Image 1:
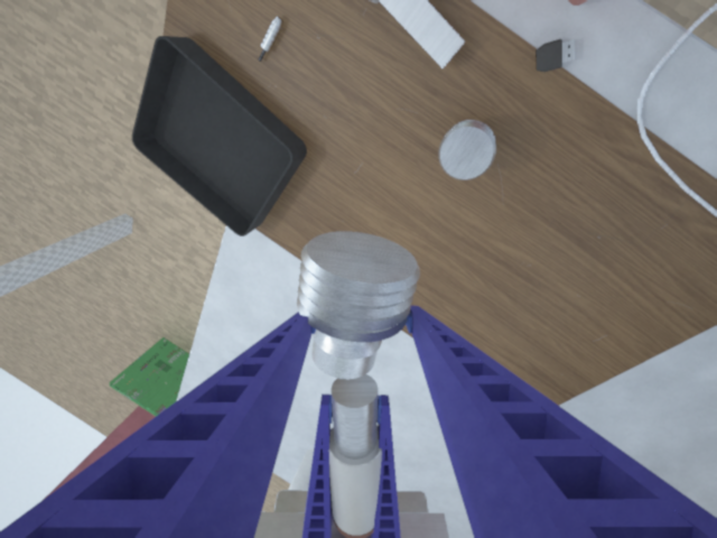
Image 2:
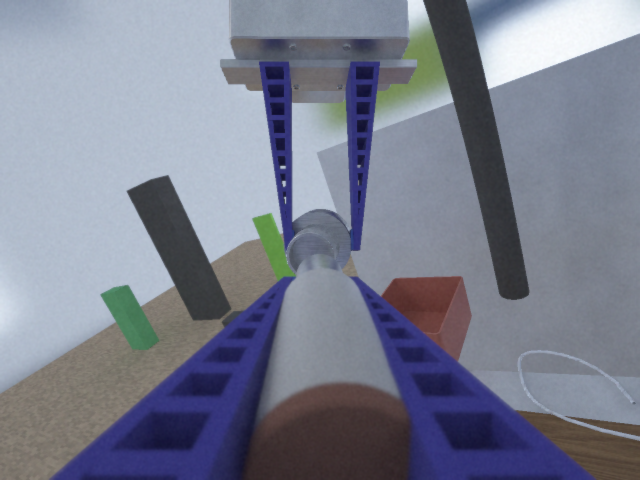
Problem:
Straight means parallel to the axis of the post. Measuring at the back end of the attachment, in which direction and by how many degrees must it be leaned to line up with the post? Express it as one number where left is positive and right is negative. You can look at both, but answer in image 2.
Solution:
+9.8°
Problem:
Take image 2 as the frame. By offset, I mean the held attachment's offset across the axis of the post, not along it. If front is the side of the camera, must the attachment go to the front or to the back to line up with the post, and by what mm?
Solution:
To the back, 4.3 mm.
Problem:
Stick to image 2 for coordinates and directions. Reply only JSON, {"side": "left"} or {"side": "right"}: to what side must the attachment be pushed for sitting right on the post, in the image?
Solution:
{"side": "right"}
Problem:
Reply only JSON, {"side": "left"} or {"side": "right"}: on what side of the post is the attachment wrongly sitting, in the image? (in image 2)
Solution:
{"side": "left"}
